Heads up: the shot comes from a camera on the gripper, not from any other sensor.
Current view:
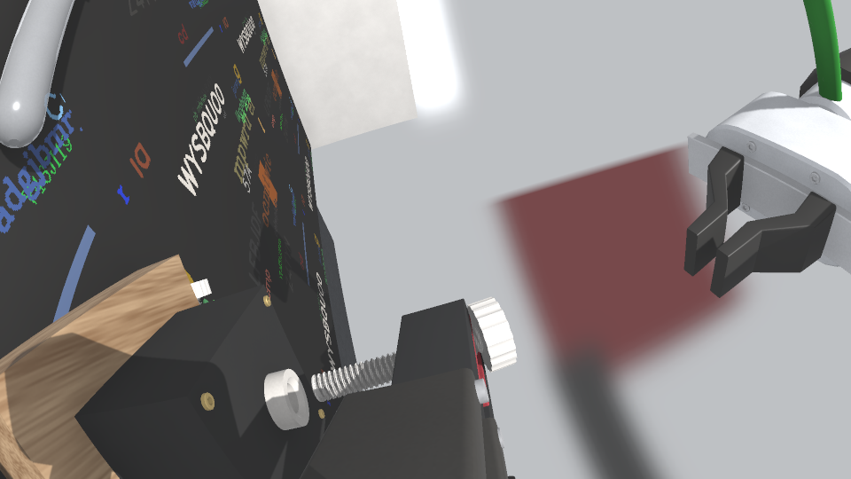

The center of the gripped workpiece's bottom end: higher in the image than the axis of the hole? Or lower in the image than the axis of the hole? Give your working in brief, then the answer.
Leading end at [316, 388], hole at [296, 397]
Gap along the axis ≈ 8.2 mm
Pushed straight in, it lands at [294, 394]
Its miss has a component of 3.6 px toward the top of the picture
Scale that way ≈ 2.9 px/mm
Offset = 3.6 / 2.9 = 1.2 mm
=> higher
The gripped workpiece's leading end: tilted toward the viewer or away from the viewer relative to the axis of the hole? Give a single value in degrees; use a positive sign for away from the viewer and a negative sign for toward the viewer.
0
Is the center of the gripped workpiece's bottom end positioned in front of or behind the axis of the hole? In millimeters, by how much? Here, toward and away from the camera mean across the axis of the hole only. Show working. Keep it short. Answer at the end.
Leading end at [316, 388], hole at [296, 397]
Gap along the axis ≈ 8.2 mm
Pushed straight in, it lands at [294, 394]
Its miss has a component of 0.8 px toward the viewer
Scale that way ≈ 1.01 px/mm
Offset = 0.8 / 1.01 = 0.8 mm
=> 0.8 mm in front
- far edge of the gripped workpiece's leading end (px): [320, 387]
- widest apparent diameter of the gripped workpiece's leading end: 28 px
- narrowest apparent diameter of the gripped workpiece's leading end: 8 px
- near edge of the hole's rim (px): [291, 398]
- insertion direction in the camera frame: [-0.95, 0.30, -0.08]
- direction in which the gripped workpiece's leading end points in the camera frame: [-0.95, 0.30, -0.08]
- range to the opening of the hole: 13.6 cm
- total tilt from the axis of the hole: 0°
